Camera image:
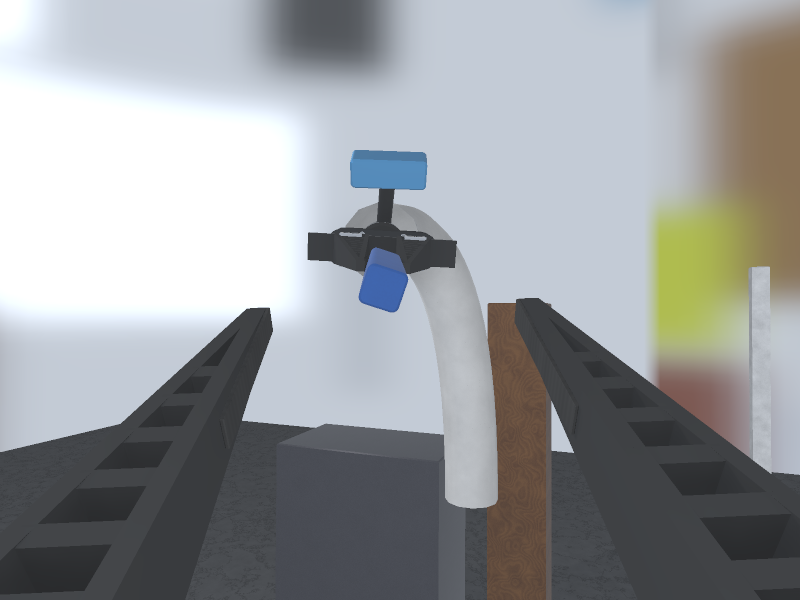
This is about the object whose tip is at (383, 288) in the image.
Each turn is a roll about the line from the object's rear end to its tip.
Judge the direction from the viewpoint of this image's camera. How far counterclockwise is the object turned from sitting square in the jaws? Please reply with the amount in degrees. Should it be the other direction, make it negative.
-15
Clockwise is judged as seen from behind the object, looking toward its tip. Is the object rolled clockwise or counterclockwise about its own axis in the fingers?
counterclockwise
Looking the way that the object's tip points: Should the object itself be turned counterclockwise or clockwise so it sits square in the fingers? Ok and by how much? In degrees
15 degrees clockwise
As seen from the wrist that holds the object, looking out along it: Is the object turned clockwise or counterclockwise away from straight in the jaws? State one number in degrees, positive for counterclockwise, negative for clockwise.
15
